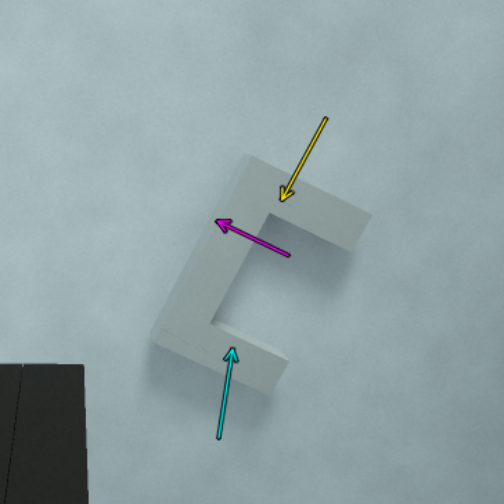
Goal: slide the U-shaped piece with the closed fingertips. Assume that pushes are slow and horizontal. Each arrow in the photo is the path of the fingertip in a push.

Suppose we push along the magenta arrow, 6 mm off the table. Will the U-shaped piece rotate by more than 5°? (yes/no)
yes

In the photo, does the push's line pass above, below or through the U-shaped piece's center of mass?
Above it

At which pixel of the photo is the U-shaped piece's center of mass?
(244, 269)
